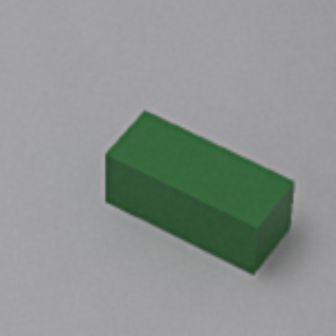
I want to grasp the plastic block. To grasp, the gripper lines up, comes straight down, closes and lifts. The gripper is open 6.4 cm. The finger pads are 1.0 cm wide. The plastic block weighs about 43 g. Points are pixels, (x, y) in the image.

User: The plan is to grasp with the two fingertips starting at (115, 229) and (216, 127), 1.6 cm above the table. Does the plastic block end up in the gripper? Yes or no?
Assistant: Yes
